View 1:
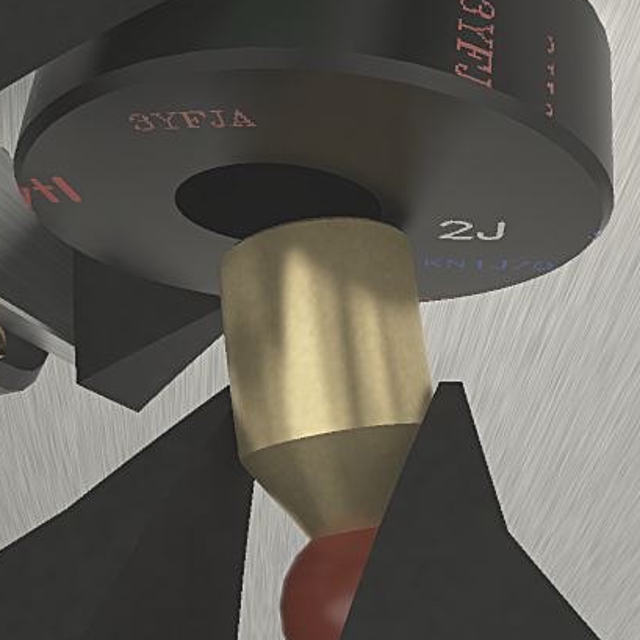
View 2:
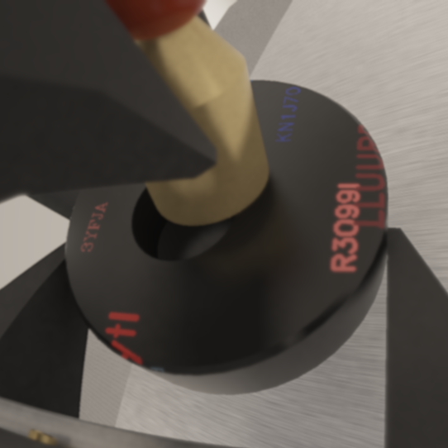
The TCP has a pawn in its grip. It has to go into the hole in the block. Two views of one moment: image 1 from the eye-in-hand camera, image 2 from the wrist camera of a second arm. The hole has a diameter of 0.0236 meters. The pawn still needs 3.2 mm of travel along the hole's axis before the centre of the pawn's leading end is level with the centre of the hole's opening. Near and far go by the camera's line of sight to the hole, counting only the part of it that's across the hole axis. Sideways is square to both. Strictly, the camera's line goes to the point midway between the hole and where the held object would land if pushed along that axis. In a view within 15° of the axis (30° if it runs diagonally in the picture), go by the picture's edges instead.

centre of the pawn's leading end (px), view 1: (313, 255)
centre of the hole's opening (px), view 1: (277, 208)
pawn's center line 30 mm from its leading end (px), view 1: (351, 512)
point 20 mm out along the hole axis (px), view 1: (263, 386)
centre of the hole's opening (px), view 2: (183, 207)
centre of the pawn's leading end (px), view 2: (211, 182)
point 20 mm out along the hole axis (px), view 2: (140, 139)
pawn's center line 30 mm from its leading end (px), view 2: (165, 38)
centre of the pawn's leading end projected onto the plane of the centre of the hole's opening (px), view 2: (216, 192)
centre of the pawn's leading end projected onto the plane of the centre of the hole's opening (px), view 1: (315, 229)
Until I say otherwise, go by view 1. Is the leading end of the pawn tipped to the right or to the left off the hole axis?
left
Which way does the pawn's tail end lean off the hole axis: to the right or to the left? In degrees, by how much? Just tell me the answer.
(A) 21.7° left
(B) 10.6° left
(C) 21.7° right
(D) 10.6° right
D
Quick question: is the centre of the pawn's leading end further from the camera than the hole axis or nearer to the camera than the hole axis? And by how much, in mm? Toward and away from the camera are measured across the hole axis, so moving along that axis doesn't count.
further, 5.6 mm
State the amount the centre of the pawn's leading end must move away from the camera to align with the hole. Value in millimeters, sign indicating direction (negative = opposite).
-5.6
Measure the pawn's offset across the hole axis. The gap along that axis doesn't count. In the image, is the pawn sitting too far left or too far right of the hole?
Right
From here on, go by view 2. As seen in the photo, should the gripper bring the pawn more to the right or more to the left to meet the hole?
It should bring it more to the left.
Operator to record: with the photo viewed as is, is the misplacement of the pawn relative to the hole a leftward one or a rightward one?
Rightward
